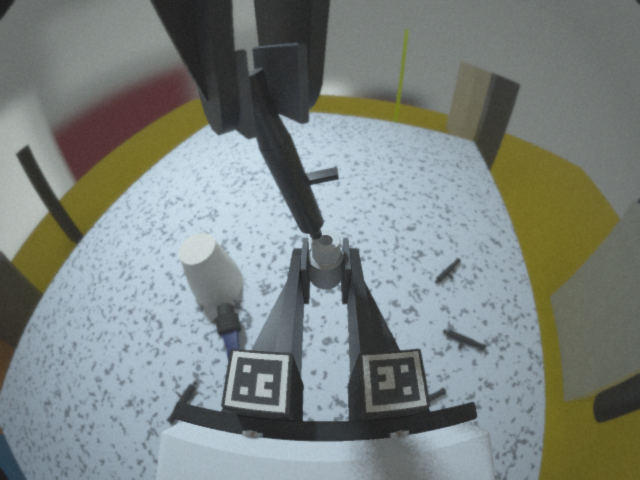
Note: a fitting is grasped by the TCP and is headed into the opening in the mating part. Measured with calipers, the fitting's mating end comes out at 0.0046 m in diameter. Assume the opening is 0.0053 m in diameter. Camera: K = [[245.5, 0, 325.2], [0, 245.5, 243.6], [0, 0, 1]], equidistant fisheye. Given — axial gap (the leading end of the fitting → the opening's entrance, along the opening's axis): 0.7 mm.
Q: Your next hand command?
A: Tilt the fitting's tail end 14 degrees right and 6 degrees to the far side, pivoting on its leading end. Shift the fitting 3.4 mm right and 2.1 mm to the near side. Then push it straight in.
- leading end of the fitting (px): [316, 234]
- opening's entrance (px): [325, 240]
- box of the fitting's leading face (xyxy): [310, 229, 322, 239]
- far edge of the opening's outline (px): [325, 234]
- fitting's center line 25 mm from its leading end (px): [293, 183]
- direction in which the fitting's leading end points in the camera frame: [0.24, 0.57, 0.78]
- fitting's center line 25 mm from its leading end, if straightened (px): [314, 176]
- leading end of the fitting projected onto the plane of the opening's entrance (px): [316, 236]
